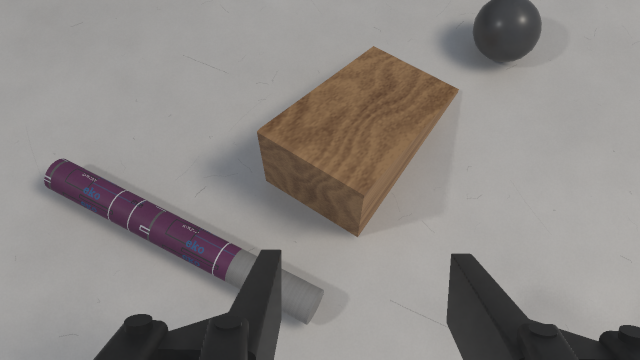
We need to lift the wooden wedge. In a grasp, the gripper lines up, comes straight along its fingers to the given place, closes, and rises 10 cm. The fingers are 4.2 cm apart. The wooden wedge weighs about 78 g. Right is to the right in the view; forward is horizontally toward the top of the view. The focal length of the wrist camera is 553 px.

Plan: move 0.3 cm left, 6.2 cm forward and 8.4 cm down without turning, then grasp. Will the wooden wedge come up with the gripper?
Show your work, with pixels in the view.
Open fingertips: (291, 205) and (387, 207)
Their height above the table: 2.2 cm
Way in: clear.
The fingers overlap it by 2.0 cm from their tips.
They meet a corner or a slope.
That's too steep for friction to hold.
Answer: No.

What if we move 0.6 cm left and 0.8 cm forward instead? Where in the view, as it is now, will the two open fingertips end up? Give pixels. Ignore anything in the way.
(260, 255) and (422, 259)

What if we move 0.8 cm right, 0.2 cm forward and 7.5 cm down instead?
(316, 338) and (429, 341)

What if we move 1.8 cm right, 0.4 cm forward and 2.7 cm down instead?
(348, 298) and (488, 301)

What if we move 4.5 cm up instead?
(265, 211) and (499, 216)

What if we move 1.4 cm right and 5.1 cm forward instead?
(334, 117) and (477, 120)

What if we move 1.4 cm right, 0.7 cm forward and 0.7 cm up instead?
(336, 249) and (508, 253)

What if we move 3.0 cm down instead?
(288, 315) and (428, 318)
